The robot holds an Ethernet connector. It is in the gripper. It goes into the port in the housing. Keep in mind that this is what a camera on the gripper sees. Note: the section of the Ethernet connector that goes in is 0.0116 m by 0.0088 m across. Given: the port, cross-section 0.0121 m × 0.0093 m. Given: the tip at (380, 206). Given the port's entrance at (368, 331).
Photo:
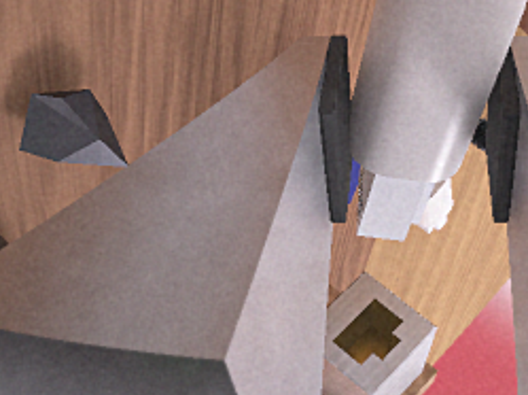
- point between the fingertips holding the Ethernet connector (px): (419, 91)
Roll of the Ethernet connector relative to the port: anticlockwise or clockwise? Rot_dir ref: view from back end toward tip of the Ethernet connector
anticlockwise
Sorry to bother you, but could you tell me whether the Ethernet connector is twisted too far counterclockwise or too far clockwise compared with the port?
Counterclockwise
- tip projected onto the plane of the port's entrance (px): (369, 311)
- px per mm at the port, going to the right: 5.4
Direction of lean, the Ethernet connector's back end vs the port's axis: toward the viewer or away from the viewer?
away
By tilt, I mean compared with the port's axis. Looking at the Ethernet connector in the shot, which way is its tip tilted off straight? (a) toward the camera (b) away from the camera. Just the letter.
a
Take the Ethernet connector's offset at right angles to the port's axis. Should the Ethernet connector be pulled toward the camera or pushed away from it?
pulled
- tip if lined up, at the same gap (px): (379, 231)
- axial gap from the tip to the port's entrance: 41.2 mm
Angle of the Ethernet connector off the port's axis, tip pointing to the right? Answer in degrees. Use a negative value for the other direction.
-8
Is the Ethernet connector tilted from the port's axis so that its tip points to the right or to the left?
left
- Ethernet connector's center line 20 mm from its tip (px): (412, 109)
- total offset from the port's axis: 4.1 mm
